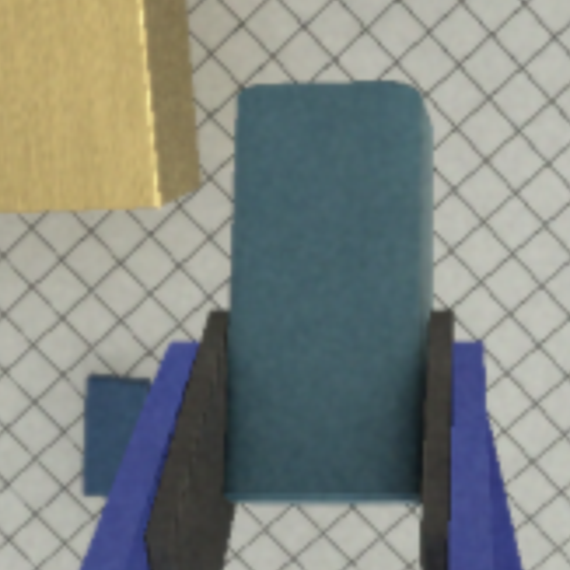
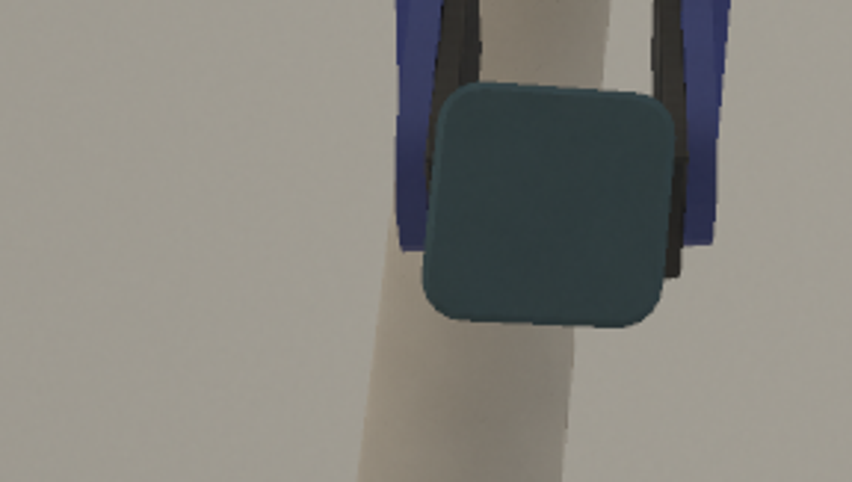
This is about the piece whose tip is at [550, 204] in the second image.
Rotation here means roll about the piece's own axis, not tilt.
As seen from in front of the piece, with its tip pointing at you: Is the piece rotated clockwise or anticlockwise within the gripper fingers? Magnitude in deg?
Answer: 4.4 degrees clockwise
